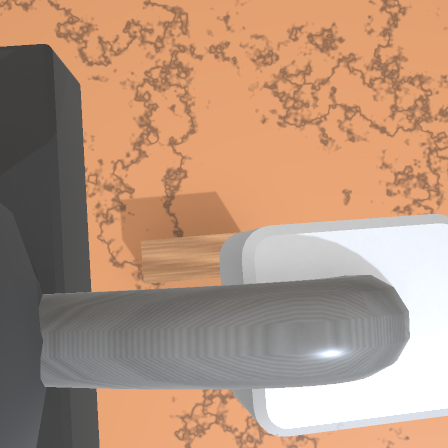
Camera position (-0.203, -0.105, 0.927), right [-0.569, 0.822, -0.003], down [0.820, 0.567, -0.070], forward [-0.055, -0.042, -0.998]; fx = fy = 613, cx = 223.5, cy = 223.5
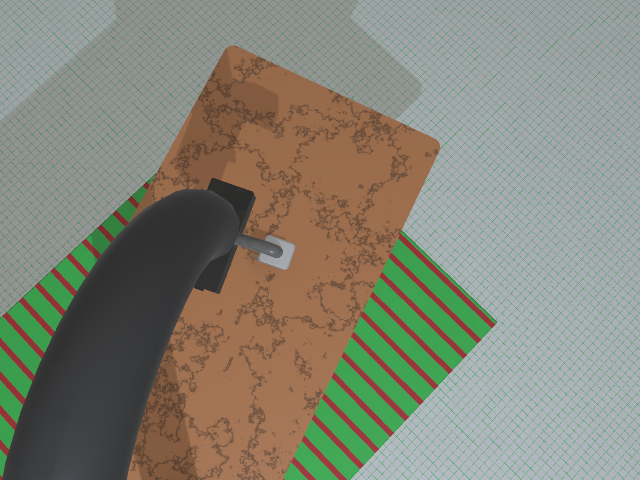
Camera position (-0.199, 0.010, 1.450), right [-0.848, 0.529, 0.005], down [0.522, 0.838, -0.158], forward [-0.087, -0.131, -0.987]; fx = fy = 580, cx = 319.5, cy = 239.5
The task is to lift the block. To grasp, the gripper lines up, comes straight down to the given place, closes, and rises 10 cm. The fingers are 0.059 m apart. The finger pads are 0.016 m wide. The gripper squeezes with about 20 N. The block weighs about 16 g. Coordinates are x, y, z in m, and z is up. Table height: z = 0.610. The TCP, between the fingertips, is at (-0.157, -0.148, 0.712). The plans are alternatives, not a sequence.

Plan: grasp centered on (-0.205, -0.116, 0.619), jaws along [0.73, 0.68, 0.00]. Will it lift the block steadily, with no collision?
Yes.

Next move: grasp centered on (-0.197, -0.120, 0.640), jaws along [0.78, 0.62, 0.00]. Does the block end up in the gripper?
No.

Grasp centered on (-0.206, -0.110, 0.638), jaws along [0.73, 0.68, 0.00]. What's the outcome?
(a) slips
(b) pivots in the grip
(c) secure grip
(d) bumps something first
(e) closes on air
e
